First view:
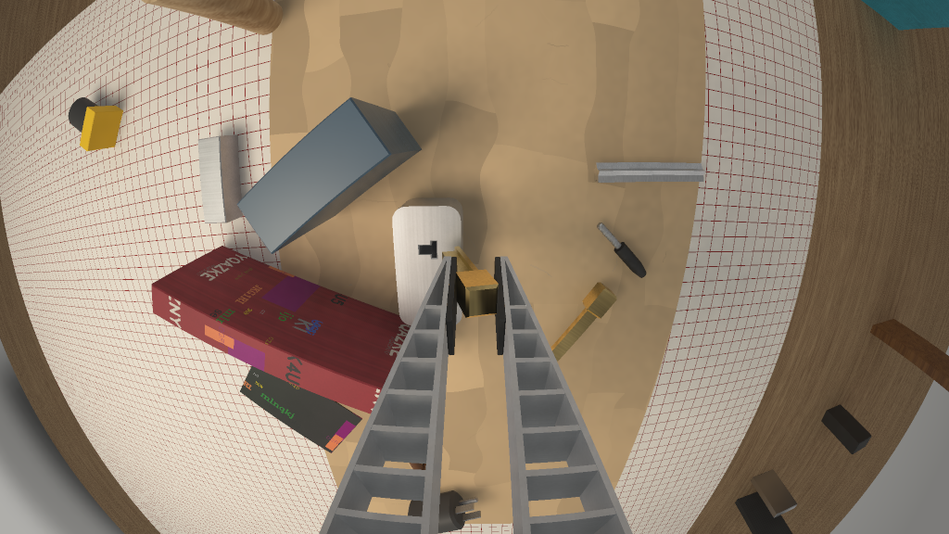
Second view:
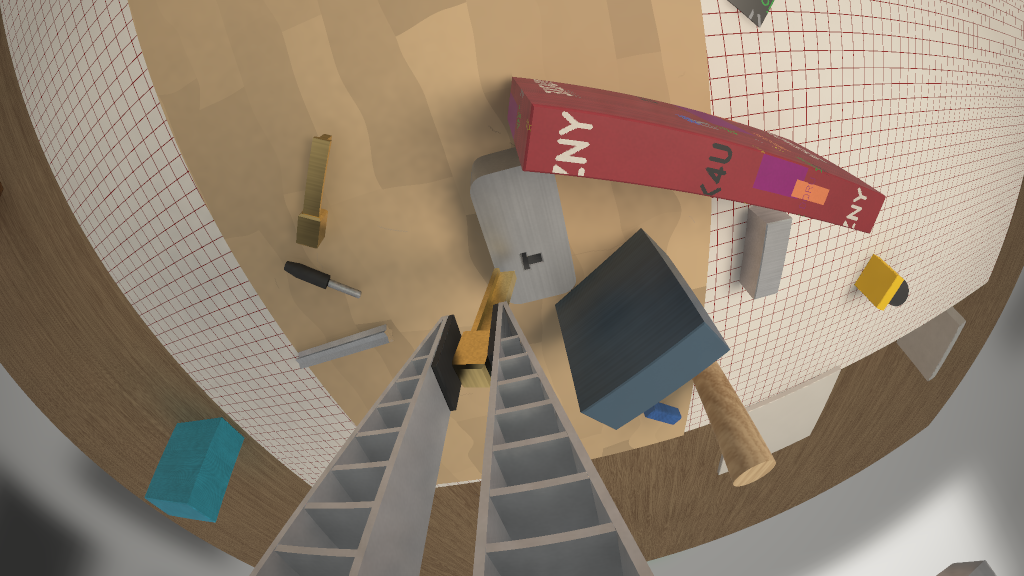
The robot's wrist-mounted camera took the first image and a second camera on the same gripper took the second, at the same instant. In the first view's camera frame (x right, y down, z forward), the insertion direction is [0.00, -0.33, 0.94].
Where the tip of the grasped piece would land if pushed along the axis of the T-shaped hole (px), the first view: [451, 250]
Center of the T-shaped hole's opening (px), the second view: [532, 260]
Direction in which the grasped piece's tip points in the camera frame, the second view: [0.19, -0.63, 0.76]
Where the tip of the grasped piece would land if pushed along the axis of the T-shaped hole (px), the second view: [505, 266]
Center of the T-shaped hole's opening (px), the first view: [427, 249]
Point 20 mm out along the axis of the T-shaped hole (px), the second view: [538, 289]
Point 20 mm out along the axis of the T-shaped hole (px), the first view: [421, 264]
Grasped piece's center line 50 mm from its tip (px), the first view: [482, 301]
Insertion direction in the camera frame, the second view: [-0.07, -0.59, 0.81]
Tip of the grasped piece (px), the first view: [450, 255]
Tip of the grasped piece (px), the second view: [506, 275]
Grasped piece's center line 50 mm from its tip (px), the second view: [472, 376]

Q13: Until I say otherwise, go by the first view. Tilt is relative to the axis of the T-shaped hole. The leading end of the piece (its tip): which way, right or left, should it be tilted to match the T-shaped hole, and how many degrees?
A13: Right, 14.4°

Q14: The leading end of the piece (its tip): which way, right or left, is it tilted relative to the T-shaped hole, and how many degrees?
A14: Left, 14.4°
